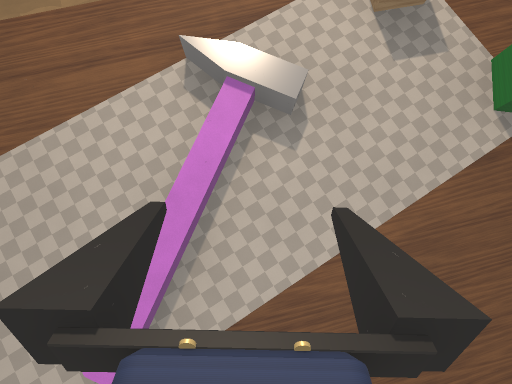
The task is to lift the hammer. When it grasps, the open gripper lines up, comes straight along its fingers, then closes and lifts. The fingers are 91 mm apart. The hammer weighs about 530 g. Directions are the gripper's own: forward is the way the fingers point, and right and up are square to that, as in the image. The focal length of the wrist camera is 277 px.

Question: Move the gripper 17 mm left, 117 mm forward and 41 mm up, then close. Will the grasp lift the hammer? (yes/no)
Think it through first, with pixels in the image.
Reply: Open fingertips: [175, 76] and [288, 81]
Their height above the table: 15 mm
Way in: a finger hits the hammer at [290, 90].
Answer: no
